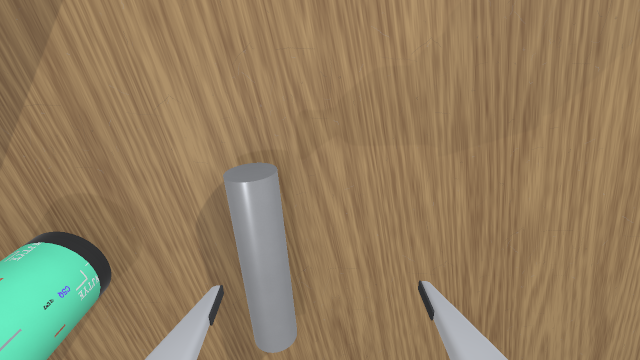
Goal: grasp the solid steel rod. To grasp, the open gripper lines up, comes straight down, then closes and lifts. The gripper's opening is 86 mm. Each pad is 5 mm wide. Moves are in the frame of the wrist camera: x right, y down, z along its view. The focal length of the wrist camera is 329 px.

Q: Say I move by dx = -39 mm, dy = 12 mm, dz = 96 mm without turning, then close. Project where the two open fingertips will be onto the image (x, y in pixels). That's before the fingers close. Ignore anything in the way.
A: (209, 261) and (326, 258)

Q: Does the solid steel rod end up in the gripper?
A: Yes.
